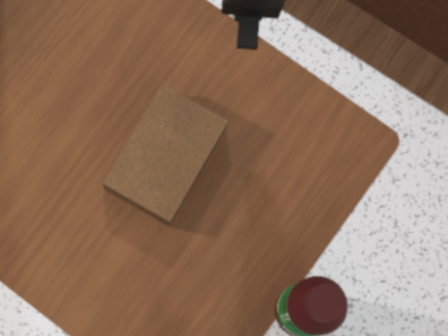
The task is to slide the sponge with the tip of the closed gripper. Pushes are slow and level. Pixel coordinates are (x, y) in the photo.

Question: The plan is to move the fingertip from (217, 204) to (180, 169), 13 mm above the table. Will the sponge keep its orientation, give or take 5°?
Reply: Yes
